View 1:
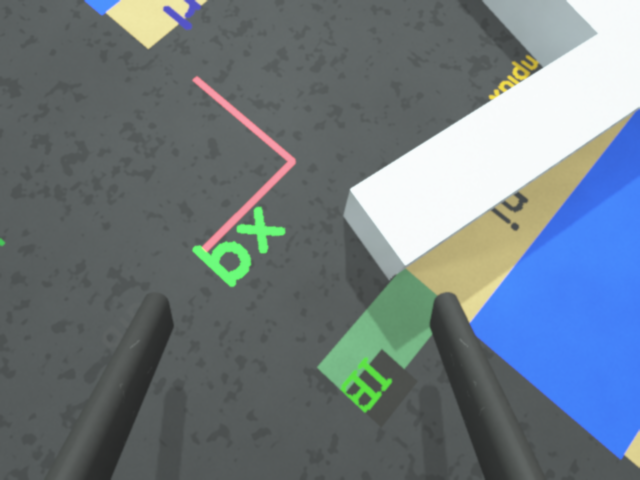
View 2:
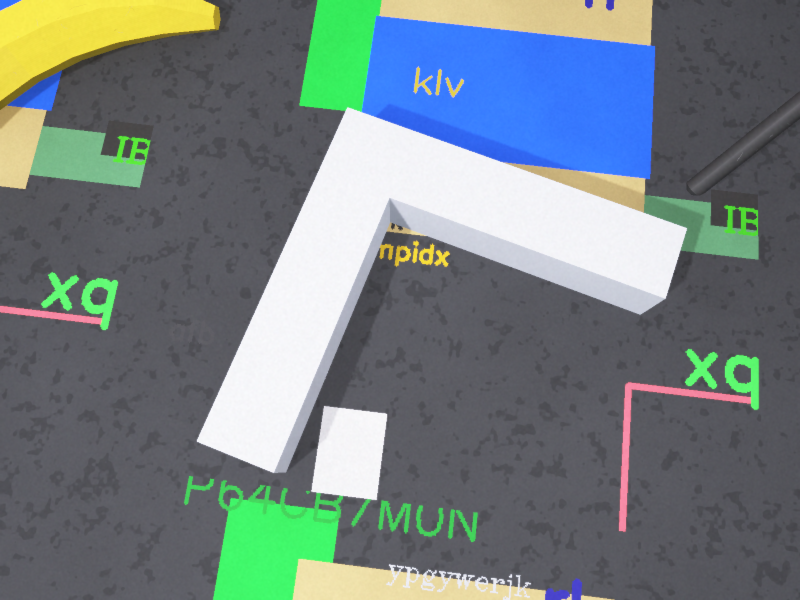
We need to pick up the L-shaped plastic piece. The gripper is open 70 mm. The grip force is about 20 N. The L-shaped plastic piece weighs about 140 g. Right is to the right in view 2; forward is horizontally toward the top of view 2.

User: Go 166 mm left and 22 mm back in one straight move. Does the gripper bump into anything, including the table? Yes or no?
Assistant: Yes
